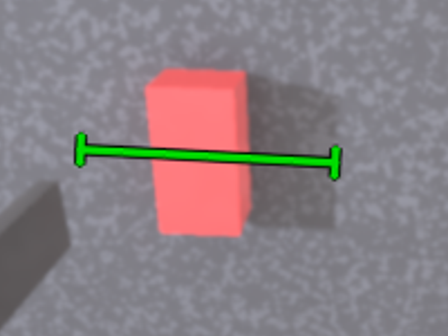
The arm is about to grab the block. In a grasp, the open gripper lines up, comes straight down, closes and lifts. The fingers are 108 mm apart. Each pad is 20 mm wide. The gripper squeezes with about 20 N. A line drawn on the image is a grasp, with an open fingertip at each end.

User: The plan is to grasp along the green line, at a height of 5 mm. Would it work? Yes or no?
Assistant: Yes
